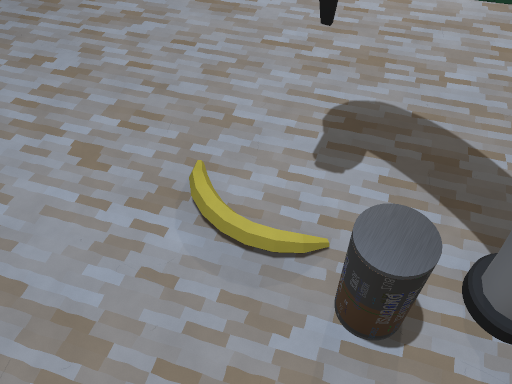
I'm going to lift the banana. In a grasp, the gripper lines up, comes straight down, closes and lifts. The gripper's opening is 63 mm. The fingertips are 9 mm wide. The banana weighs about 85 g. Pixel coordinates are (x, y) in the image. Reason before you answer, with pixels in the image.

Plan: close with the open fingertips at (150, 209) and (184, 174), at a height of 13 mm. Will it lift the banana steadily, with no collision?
Way in: clear.
Between the pads: nothing. They close 5 mm to the side of it.
Answer: No
